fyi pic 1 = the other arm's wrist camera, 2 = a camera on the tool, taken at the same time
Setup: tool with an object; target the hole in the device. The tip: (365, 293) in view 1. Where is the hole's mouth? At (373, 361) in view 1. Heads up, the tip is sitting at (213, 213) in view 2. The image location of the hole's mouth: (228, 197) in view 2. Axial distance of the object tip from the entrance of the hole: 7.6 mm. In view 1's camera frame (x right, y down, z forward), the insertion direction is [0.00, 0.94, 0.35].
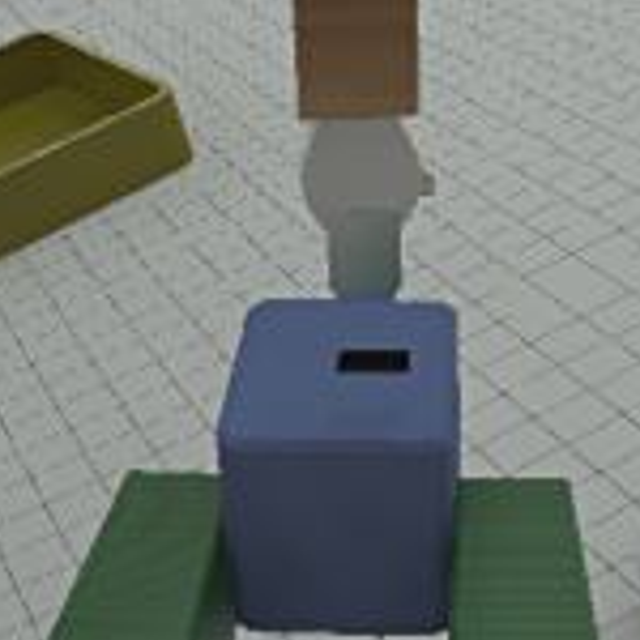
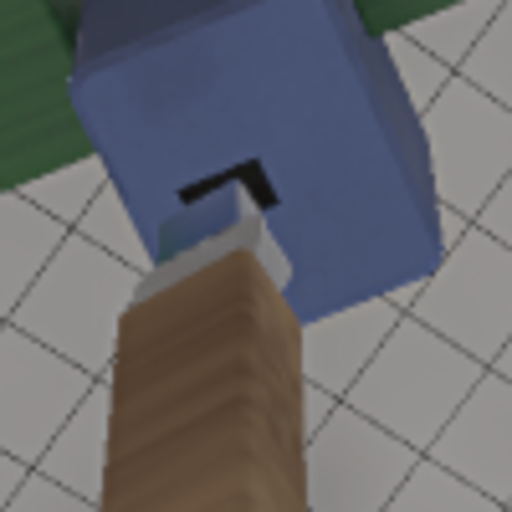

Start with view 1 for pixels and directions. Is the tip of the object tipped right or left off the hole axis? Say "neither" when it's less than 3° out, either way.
neither

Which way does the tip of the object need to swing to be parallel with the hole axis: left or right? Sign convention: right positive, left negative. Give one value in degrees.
0

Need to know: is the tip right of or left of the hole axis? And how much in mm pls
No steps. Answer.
Left, 0.3 mm

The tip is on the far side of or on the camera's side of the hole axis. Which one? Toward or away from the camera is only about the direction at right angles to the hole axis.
Camera's side

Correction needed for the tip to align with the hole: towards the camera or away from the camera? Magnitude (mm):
Away, 2.2 mm

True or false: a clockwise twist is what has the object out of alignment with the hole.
False

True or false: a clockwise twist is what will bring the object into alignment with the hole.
True
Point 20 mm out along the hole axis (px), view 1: (363, 135)
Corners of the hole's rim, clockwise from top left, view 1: (339, 349), (410, 350), (408, 374), (335, 373)
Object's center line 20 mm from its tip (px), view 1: (356, 51)
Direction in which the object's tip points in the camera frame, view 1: [0.00, 0.94, 0.35]
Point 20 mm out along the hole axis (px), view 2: (225, 330)
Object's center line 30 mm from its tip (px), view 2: (206, 438)
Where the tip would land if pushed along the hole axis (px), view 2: (215, 166)
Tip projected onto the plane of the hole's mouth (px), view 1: (369, 377)
